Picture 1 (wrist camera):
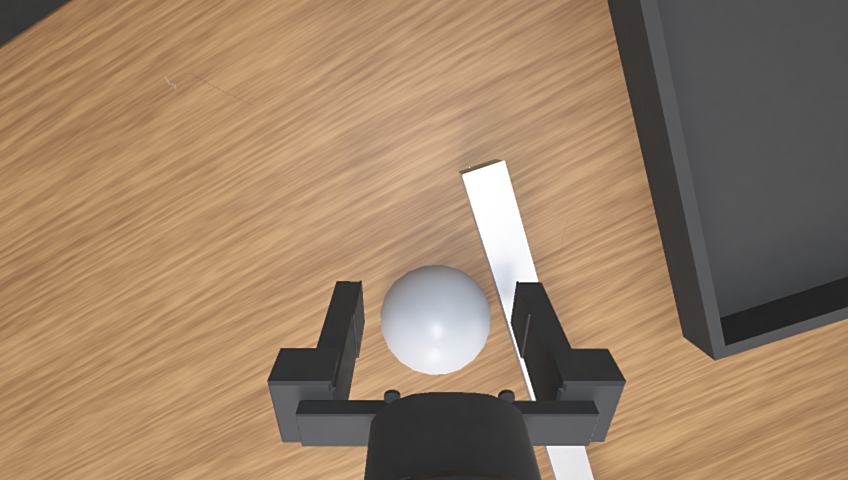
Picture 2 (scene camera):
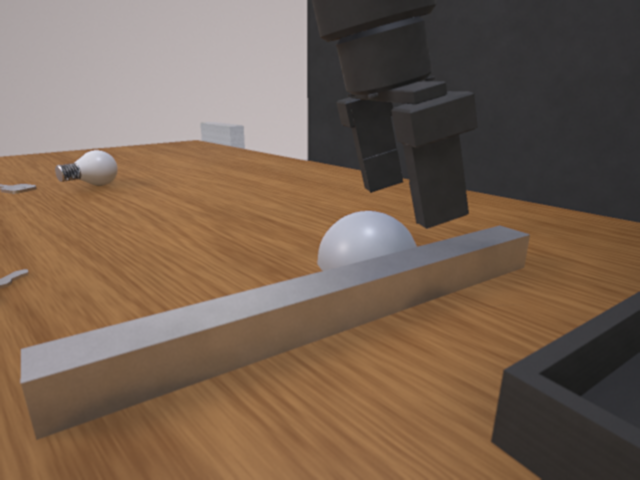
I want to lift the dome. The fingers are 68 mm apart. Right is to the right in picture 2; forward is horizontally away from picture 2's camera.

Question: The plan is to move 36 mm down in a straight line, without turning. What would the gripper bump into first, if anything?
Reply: The solid steel bar
